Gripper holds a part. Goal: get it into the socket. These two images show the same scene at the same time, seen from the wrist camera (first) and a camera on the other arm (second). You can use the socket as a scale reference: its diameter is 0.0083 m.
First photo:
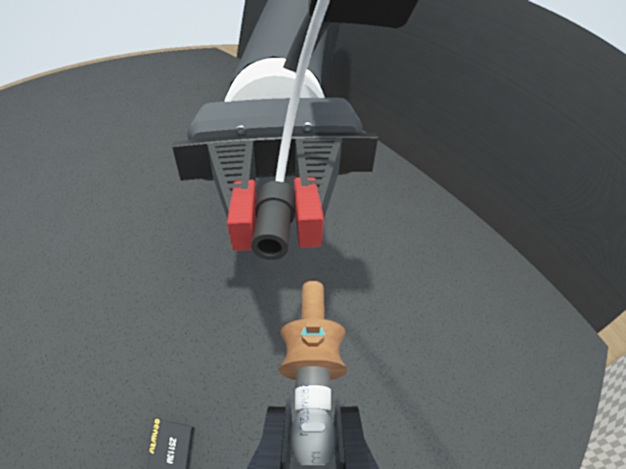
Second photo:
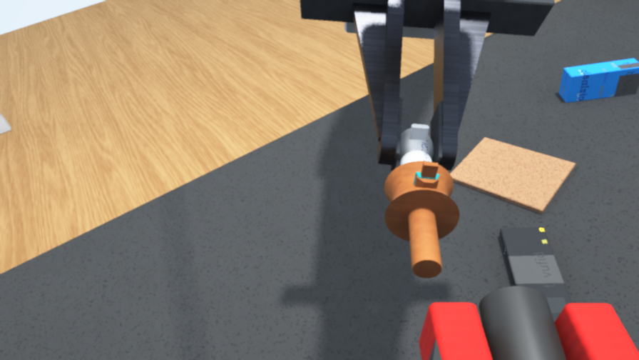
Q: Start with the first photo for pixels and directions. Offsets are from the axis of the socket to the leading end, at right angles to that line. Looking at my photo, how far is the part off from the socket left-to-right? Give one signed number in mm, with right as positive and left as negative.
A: +16.3 mm

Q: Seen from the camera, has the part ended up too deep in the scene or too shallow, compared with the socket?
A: Too deep

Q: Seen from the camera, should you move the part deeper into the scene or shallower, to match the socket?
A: Shallower
